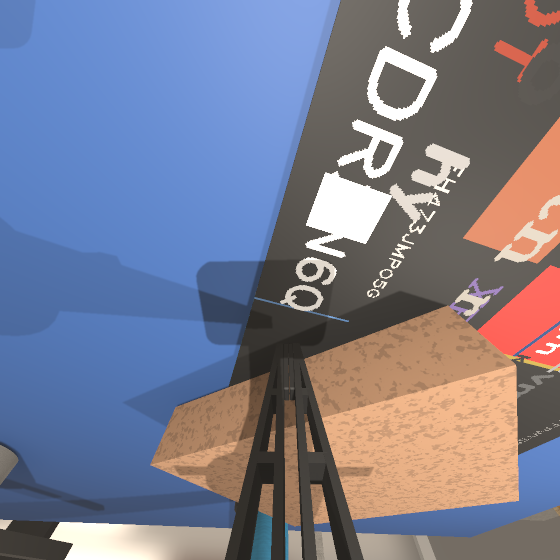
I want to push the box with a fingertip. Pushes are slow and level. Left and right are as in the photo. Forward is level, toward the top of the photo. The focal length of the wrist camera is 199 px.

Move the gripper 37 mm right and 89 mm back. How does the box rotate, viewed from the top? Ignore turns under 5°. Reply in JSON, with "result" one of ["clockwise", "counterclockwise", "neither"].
{"result": "neither"}
